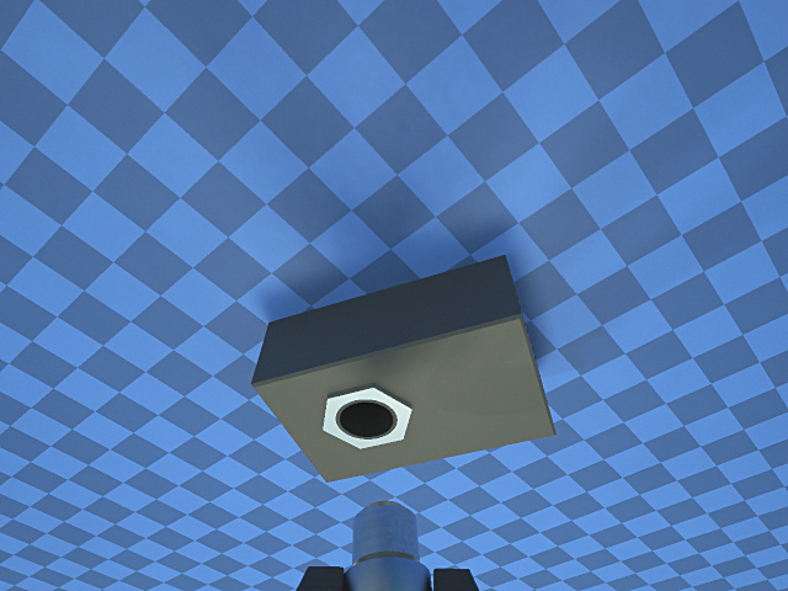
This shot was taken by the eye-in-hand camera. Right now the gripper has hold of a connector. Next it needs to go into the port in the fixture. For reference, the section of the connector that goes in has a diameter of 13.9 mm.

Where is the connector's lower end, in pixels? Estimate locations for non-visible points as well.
[384, 512]
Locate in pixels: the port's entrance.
[366, 419]
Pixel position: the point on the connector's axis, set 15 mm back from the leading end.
[386, 583]
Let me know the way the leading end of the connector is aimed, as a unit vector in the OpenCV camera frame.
[-0.05, -0.63, 0.78]
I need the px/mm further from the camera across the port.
2.4
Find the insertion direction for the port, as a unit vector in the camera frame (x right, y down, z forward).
[0.01, -0.62, 0.79]
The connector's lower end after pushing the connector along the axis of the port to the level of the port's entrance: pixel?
[387, 406]
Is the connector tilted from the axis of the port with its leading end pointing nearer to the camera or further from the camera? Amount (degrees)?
nearer, 1°
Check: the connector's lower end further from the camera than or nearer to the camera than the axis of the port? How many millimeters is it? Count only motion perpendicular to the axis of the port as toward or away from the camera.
nearer, 6 mm
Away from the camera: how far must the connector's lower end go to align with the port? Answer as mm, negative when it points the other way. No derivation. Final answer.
6
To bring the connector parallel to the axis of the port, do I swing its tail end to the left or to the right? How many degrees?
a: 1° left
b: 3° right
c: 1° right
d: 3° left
d
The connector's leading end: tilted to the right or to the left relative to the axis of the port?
left
